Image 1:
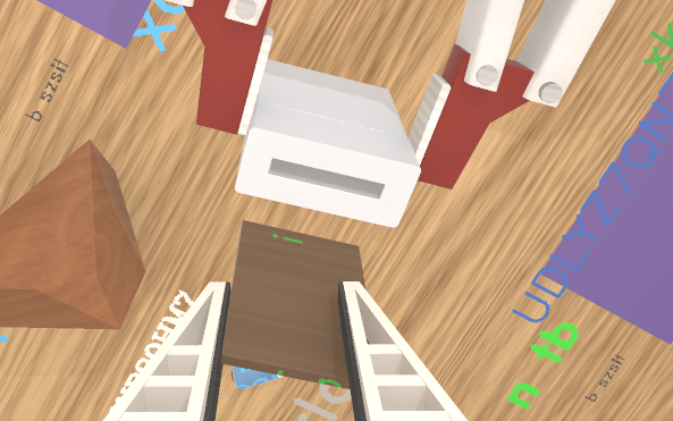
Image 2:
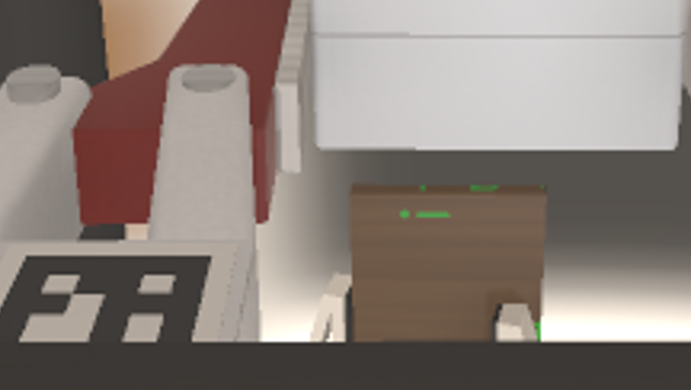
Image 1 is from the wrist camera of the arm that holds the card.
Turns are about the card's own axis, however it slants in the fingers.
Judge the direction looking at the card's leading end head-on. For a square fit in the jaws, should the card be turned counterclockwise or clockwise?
clockwise
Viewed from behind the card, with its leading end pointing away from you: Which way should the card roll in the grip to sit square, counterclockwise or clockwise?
counterclockwise
